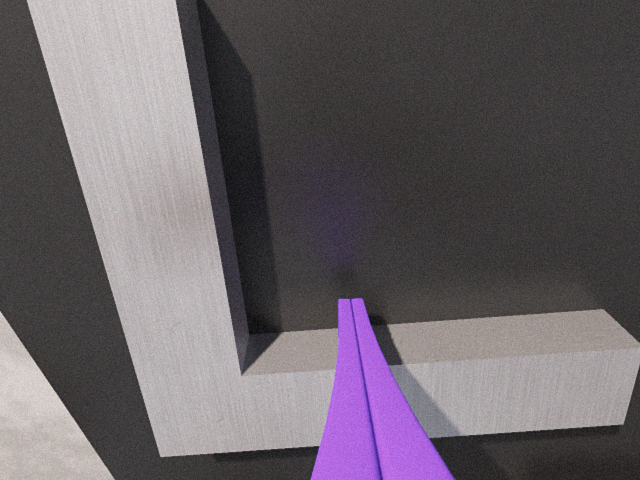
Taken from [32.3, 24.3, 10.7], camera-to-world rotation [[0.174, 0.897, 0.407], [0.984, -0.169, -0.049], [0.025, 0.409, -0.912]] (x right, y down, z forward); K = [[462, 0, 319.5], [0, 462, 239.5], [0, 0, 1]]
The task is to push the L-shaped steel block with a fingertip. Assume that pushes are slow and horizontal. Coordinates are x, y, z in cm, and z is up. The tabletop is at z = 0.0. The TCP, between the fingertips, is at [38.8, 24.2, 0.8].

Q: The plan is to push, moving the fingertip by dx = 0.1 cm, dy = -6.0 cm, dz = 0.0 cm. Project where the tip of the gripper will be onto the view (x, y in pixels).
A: [120, 350]

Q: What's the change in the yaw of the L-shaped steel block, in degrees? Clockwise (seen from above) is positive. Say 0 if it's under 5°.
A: 0

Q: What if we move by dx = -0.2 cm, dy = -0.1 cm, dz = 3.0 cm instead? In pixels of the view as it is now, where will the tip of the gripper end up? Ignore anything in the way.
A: [354, 390]

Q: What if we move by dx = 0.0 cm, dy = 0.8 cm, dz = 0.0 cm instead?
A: [382, 305]

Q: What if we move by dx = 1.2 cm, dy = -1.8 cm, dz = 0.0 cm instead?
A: [290, 360]
